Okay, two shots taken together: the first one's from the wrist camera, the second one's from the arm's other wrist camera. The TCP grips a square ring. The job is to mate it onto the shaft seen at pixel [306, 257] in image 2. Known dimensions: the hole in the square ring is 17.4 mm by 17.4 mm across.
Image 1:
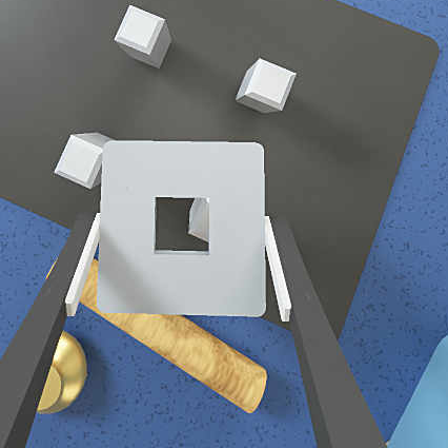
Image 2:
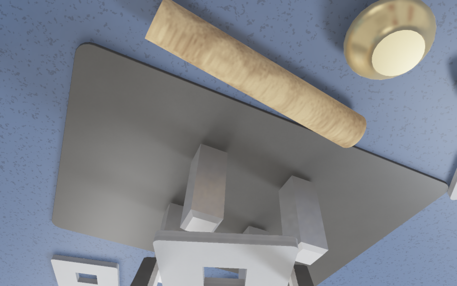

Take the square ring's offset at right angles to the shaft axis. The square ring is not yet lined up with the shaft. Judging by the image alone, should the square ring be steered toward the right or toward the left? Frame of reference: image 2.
Toward the right

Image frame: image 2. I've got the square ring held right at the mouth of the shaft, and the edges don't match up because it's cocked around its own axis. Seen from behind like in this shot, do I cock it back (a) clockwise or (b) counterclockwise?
a

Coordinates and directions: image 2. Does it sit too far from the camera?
No.

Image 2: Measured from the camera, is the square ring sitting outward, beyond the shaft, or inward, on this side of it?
Inward

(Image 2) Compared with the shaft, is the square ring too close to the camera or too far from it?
Too close
